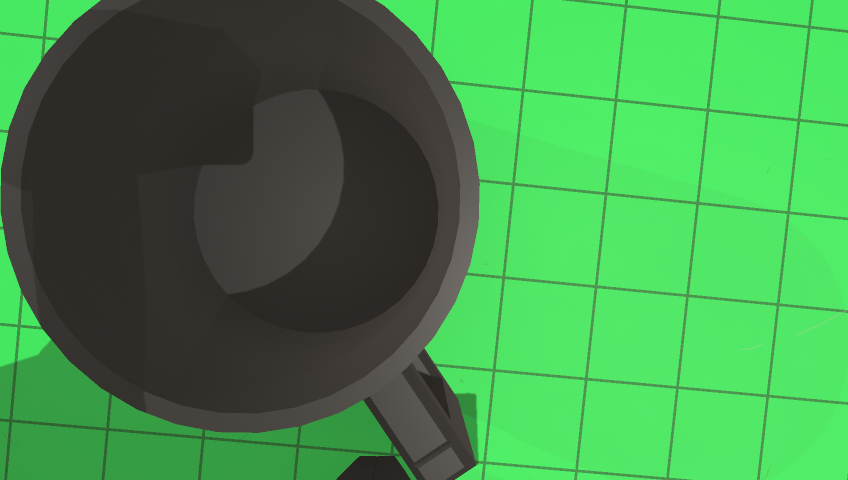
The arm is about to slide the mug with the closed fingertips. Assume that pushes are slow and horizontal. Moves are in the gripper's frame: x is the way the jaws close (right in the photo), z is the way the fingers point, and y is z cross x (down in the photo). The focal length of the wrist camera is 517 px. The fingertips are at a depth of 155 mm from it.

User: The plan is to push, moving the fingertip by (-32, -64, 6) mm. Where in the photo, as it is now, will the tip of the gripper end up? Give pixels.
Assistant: (268, 253)

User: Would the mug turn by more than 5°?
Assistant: Yes
